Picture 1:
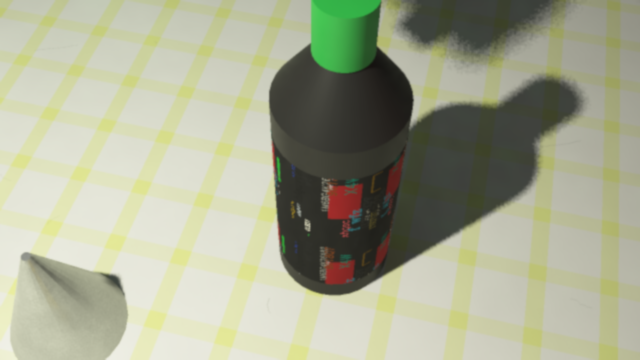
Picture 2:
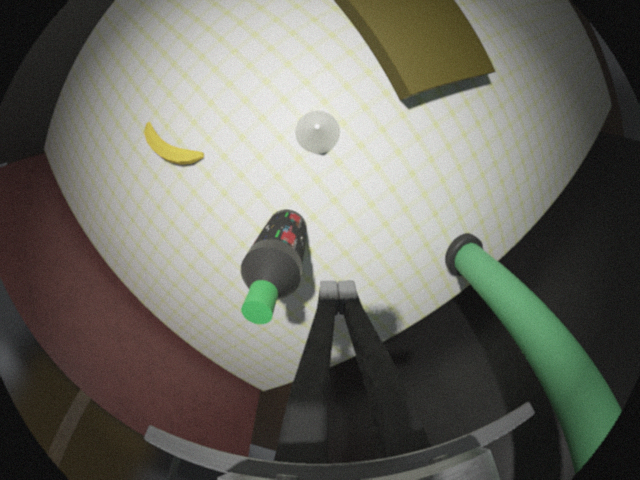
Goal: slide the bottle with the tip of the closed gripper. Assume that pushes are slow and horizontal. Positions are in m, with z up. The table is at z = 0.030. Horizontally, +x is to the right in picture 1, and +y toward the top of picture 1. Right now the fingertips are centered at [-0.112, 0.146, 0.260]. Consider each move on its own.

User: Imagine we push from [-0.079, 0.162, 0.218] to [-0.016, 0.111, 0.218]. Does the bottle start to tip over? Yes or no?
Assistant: Yes

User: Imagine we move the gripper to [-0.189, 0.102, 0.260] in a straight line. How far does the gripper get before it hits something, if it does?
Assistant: All the way

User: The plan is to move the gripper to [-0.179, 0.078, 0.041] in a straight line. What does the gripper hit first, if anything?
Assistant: The solid steel cone
